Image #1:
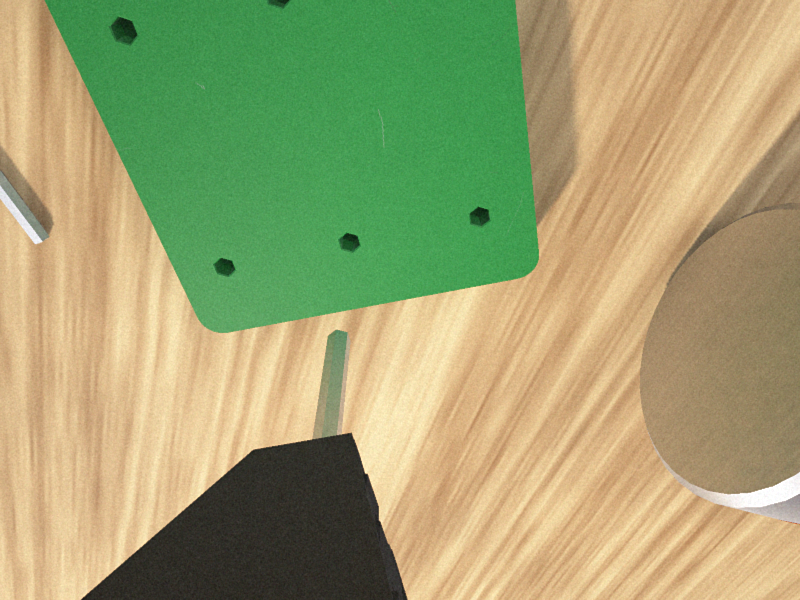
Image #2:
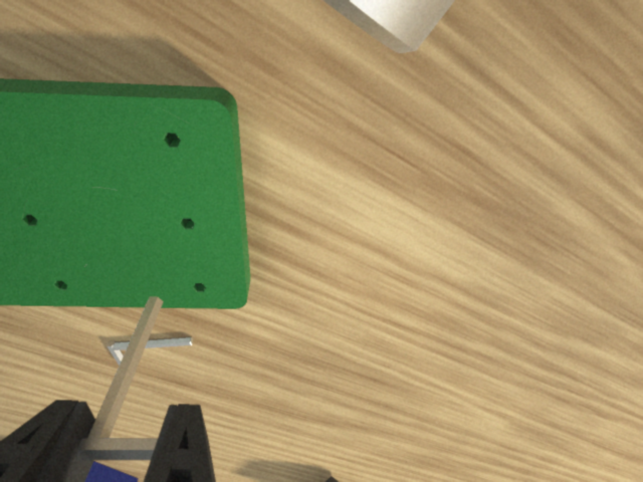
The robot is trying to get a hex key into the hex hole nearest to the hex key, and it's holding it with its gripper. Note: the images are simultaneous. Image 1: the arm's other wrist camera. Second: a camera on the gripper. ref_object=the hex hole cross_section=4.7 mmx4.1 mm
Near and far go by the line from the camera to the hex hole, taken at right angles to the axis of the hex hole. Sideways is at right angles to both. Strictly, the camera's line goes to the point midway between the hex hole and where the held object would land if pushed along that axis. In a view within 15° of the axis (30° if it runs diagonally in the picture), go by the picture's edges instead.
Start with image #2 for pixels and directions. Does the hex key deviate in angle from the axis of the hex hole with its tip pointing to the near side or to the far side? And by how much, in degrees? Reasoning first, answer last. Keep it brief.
Tip at (155, 301)
30 mm back along its center line: (108, 412)
If it were straight, that would be at (108, 412)
The difference has a component of 0.5 px to the far side
At about 2.65 px/mm, that's 0.5 / 2.65 = 0.2 mm
Its back end leans asin(0.2 / 30) = 0° that way
So: 0 deg
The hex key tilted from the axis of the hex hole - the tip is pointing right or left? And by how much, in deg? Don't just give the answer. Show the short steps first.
Tip at (155, 301)
30 mm back along its center line: (108, 412)
If it were straight, that would be at (108, 412)
The difference has a component of 0.7 px right
At about 5.44 px/mm, that's 0.7 / 5.44 = 0.1 mm
Its back end leans asin(0.1 / 30) = 0° that way
So: 0 deg
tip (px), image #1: (339, 337)
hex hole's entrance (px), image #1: (349, 242)
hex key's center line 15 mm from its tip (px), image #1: (331, 397)
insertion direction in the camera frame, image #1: [-0.02, -0.54, 0.84]
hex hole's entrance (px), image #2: (187, 223)
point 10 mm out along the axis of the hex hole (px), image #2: (179, 242)
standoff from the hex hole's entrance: 34.7 mm
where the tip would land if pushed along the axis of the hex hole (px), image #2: (187, 223)
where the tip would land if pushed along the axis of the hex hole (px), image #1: (349, 243)
